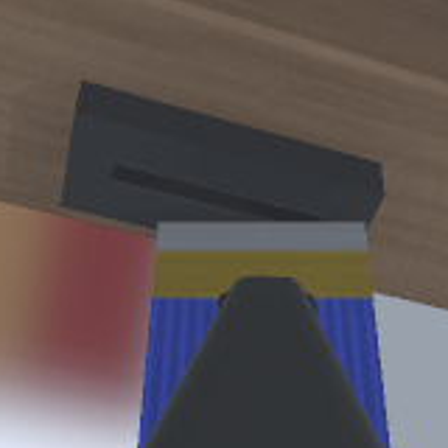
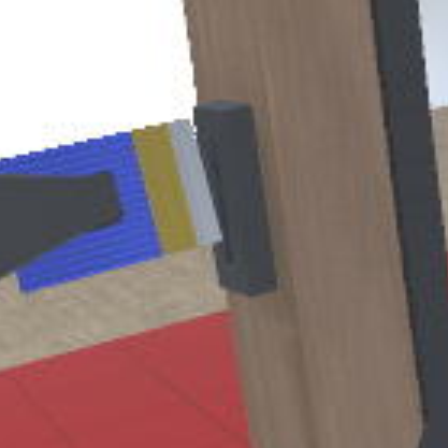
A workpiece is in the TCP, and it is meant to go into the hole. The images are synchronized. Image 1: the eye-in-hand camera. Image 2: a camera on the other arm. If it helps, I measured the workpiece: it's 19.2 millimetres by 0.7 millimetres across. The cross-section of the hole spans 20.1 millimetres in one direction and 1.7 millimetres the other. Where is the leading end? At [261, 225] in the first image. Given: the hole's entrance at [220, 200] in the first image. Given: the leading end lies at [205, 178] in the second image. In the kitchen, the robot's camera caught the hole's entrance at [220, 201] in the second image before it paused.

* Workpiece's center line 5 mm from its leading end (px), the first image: [262, 261]
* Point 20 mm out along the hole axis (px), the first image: [211, 356]
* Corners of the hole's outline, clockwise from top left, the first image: [115, 165], [325, 220], [319, 233], [112, 181]
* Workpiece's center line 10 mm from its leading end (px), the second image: [146, 193]
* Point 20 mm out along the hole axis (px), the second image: [101, 234]
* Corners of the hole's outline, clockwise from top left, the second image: [208, 136], [213, 137], [232, 266], [227, 264]
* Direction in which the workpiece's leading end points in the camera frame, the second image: [0.73, -0.23, 0.64]
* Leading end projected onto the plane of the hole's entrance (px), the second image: [216, 175]
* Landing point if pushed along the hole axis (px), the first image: [261, 212]

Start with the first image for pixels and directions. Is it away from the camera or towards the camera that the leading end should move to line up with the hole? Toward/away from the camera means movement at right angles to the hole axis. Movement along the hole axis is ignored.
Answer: Towards

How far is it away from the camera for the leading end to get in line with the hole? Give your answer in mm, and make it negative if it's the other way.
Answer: -1.1

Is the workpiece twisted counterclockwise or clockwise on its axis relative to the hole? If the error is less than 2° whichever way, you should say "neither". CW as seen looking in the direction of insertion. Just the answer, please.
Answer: Counterclockwise

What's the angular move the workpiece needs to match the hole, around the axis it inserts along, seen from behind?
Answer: 16 degrees clockwise

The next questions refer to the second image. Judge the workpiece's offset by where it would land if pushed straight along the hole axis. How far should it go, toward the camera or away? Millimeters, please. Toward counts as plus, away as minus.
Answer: -1.0 mm

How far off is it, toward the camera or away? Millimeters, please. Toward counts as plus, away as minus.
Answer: +1.0 mm
